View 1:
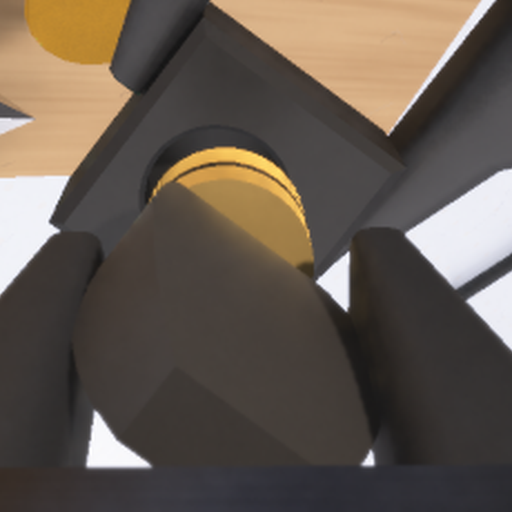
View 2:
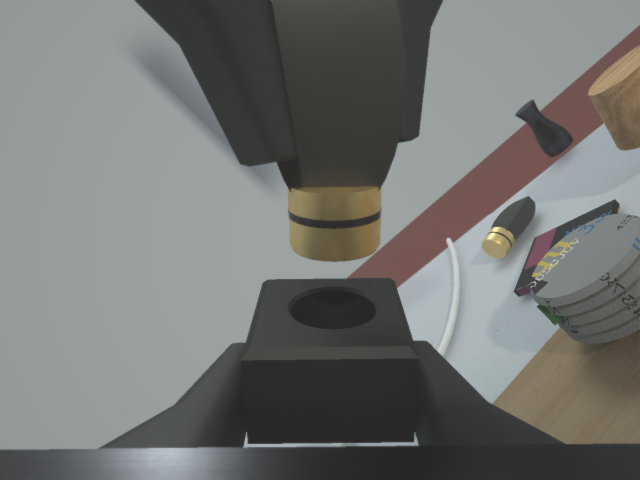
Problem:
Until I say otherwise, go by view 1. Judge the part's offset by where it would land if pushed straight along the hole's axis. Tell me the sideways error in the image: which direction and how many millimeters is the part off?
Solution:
Right, 1.1 mm

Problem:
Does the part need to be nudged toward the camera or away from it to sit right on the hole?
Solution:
Away from it

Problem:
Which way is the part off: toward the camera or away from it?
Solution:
Toward the camera, 2.2 mm.
